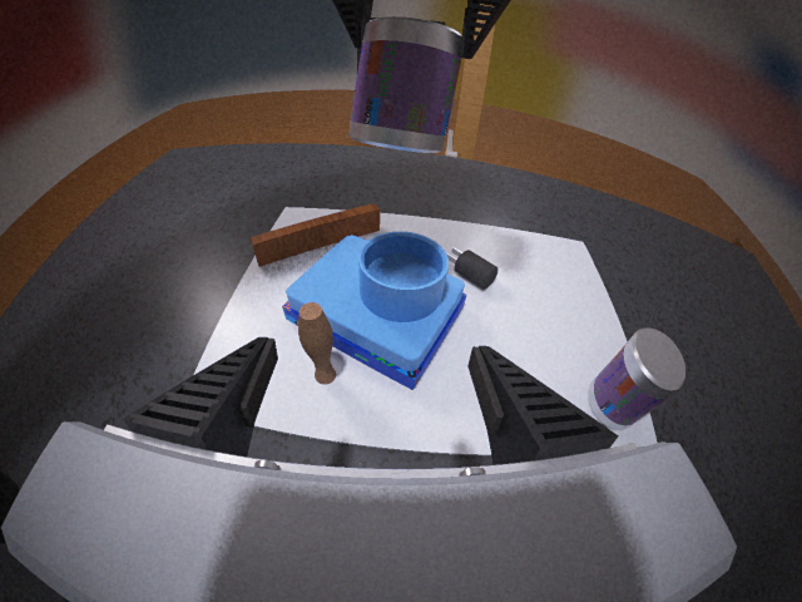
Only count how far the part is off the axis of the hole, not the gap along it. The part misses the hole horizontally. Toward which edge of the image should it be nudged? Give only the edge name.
right
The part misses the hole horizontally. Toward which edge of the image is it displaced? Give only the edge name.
left
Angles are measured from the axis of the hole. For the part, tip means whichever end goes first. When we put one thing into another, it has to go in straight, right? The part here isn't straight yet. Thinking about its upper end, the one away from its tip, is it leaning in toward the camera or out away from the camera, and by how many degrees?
Out away from the camera, 13.9 degrees.
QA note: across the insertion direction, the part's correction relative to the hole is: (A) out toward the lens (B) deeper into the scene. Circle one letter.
A
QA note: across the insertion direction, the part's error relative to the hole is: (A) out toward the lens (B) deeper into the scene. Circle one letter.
B
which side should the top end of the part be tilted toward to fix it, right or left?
left
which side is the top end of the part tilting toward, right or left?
right
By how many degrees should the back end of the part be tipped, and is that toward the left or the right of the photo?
5.6°, toward the left.
